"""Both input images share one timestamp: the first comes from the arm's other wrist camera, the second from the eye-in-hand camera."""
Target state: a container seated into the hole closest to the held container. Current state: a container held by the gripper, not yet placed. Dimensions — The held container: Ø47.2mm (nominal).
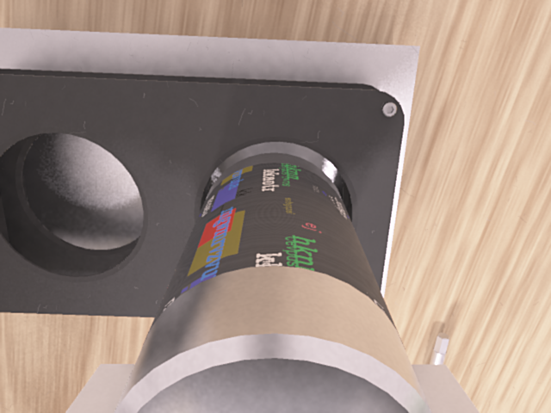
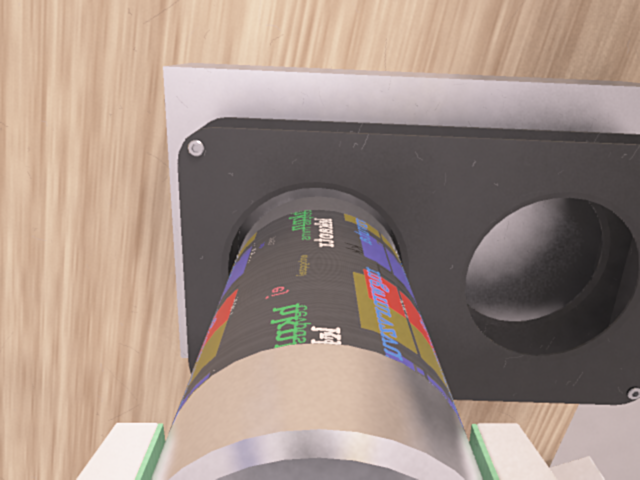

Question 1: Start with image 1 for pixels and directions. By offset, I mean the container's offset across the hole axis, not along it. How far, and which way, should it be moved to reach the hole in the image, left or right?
0.8 mm right
